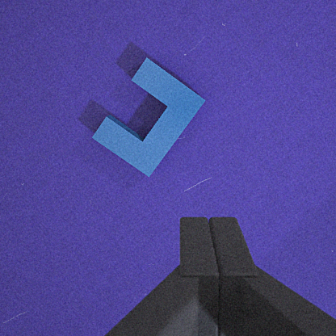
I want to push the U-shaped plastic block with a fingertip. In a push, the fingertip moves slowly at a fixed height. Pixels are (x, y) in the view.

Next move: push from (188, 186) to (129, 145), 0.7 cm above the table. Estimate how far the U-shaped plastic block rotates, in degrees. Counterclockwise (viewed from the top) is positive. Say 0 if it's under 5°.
-37
